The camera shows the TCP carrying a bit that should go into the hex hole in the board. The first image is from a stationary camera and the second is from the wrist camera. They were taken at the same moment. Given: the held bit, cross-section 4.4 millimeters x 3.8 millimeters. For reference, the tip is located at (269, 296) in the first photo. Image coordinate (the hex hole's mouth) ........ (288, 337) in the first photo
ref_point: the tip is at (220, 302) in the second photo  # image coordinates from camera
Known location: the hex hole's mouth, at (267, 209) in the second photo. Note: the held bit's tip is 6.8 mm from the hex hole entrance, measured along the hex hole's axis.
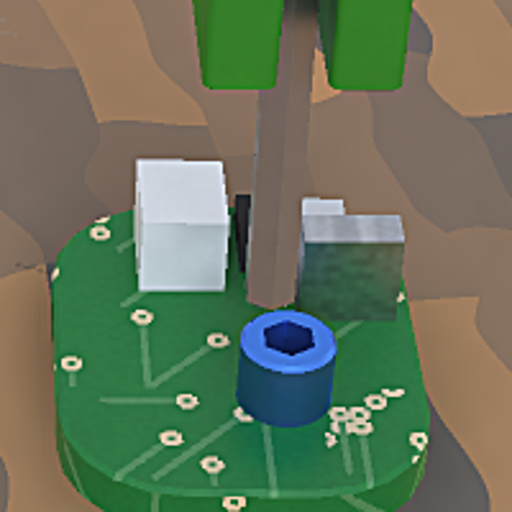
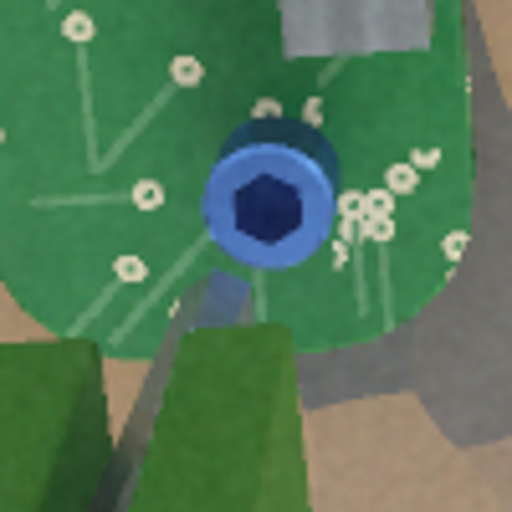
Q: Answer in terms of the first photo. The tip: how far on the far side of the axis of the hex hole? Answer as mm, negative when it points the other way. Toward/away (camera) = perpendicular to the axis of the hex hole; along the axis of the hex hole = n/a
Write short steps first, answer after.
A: The first photo: tip at (269, 296), hex hole at (288, 337)
The second photo: tip at (220, 302), hex hole at (267, 209)
Let g be the gap along the axis, d the offset away from the first photo's camera, and s the offset to the right in the first photo
s ≈ -1.9 mm
In the first photo it looks 3.1 mm out along the axis: 0.78 g + 0.63 d = 3.1
In the second photo it looks 5.9 mm out along the axis: 0.34 g - 0.92 d - 0.21 s = 5.9
Solving: g = 6.8 mm, d = -3.5 mm
Final answer: -3.5
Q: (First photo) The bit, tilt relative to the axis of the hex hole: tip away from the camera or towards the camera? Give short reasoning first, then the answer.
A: If it were straight, the bit would be seen about 52° from end-on
It's seen about 55° from end-on
Its tail end leans 55 - 52 = 3° away from the camera, so its tip points towards the camera
Final answer: Towards
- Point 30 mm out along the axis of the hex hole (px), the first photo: (317, 35)
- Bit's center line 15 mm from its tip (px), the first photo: (281, 139)
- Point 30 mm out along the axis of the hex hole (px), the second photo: (208, 406)
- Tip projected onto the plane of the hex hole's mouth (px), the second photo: (233, 262)
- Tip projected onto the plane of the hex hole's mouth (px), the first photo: (263, 362)
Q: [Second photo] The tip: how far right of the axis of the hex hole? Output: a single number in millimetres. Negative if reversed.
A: -1.1
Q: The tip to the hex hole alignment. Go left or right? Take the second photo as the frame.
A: Right
